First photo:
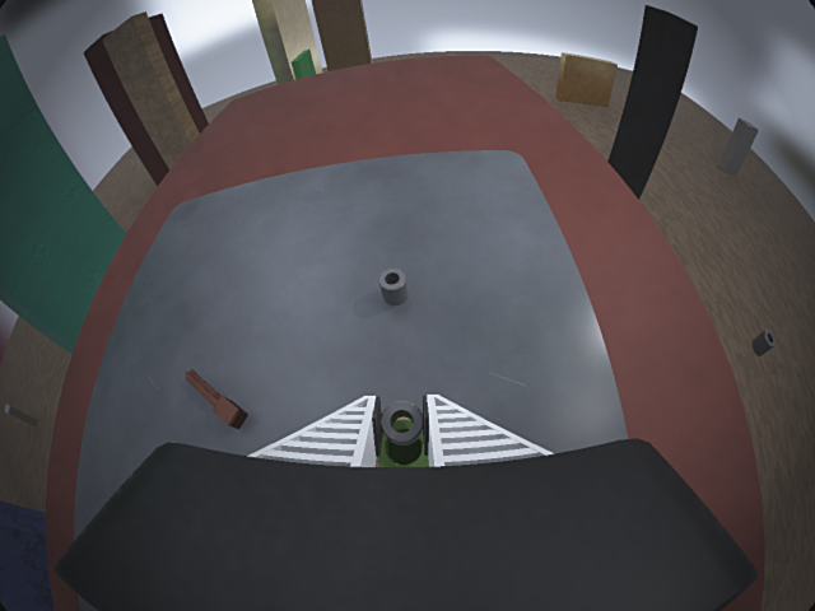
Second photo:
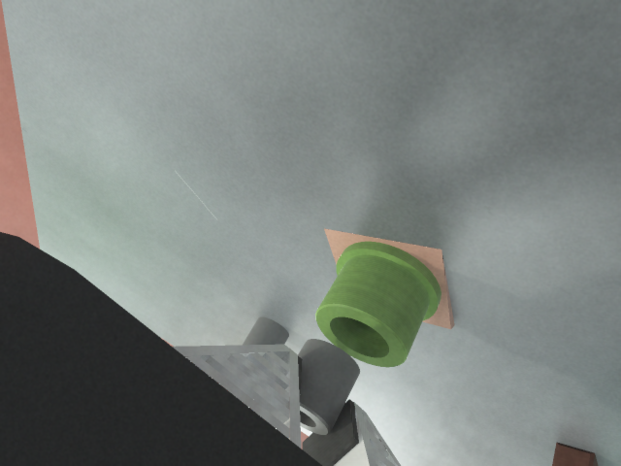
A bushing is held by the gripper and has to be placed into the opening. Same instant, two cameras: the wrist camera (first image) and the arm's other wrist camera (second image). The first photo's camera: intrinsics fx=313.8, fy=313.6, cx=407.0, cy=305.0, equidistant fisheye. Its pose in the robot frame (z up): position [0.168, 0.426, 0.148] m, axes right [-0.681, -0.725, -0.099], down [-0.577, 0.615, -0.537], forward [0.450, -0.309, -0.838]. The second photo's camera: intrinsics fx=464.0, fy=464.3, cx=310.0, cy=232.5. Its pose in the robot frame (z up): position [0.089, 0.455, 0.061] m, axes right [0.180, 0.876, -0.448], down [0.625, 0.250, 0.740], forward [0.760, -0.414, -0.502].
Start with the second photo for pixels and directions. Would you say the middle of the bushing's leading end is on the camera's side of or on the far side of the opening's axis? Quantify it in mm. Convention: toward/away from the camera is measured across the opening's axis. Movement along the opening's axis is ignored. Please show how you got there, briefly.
Leading end at [332, 358], opening at [358, 337]
Gap along the axis ≈ 4.9 mm
Pushed straight in, it lands at [340, 341]
Its miss has a component of 12.3 px away from the camera
Scale that way ≈ 1.81 px/mm
Offset = 12.3 / 1.81 = 6.8 mm
Answer: 6.8 mm to the far side

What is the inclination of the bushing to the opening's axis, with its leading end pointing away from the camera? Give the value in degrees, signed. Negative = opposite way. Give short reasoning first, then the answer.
If it were straight, the bushing would be seen about 67° from end-on
It's seen about 68° from end-on
Its back end leans 68 - 67 = 1° away from the camera, so its leading end points towards the camera
Answer: -1
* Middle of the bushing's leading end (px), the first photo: [403, 427]
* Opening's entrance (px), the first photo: [403, 446]
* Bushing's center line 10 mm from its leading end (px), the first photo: [402, 423]
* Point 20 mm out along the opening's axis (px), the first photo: [401, 443]
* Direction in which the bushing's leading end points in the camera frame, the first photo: [0.02, 0.50, 0.87]
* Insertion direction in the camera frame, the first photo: [0.03, 0.49, 0.87]
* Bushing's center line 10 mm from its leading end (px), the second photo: [312, 394]
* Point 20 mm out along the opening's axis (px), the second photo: [319, 414]
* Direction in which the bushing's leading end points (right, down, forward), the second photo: [0.48, -0.68, 0.56]
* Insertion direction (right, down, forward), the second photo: [0.47, -0.68, 0.56]
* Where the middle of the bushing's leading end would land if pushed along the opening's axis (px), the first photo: [403, 428]
